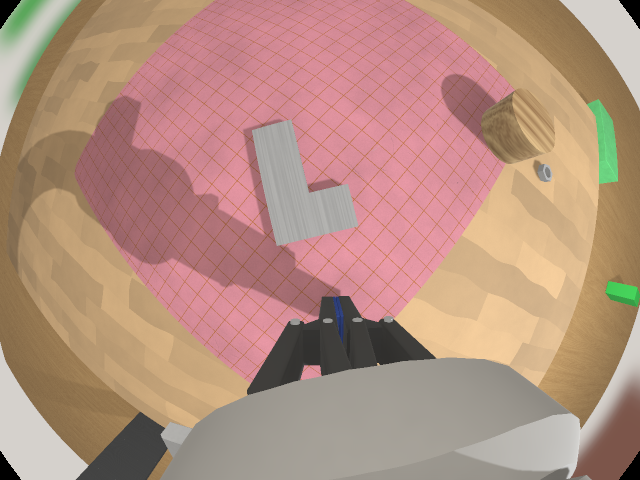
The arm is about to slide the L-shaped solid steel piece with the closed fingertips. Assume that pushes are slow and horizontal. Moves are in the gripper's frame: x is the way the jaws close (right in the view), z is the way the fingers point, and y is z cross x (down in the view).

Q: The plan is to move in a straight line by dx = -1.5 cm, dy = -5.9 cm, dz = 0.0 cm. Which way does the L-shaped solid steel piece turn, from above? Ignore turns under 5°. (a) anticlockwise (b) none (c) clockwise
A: b
